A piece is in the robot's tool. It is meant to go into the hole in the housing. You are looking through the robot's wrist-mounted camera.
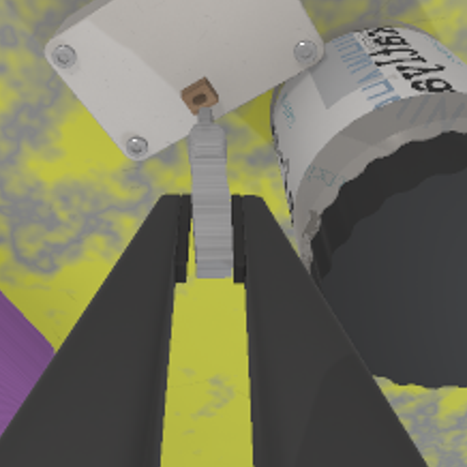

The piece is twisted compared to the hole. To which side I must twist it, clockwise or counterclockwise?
Counterclockwise
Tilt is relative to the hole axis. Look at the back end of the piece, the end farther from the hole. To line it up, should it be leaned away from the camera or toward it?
Toward it
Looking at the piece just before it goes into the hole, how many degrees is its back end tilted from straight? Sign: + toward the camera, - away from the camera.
-2.8°
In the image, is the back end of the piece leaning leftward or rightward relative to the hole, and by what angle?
Rightward, 1.8°
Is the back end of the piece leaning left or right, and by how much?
Right, 1.8°
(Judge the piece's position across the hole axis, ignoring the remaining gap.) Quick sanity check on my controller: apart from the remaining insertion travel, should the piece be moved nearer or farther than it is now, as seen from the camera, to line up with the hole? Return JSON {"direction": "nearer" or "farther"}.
{"direction": "nearer"}
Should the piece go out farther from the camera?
No
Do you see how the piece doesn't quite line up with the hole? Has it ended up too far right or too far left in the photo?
It's ended up too far right.
